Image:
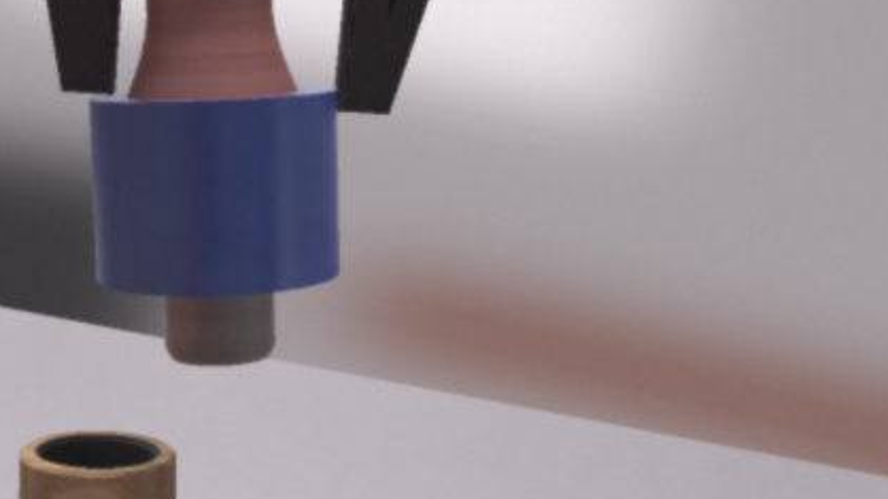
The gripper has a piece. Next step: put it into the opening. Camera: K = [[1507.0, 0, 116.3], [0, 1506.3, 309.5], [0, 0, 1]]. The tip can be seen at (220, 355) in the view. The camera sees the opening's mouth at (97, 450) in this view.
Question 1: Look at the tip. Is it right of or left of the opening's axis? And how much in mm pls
right, 13.4 mm
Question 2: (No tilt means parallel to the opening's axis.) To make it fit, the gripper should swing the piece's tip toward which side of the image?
Left
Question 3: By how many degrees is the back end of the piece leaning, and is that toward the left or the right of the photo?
3°, toward the left.
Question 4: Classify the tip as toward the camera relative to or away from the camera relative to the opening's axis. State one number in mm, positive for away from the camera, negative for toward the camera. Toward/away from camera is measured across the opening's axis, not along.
0.5
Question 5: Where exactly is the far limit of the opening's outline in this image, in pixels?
(100, 435)
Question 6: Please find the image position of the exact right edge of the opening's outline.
(155, 452)
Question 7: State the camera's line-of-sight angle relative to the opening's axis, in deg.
74 degrees
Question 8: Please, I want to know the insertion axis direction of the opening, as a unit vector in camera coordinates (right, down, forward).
[-0.01, 0.98, 0.19]
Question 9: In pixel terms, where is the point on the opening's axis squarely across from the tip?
(98, 353)
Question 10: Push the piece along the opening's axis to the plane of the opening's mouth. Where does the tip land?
(217, 452)
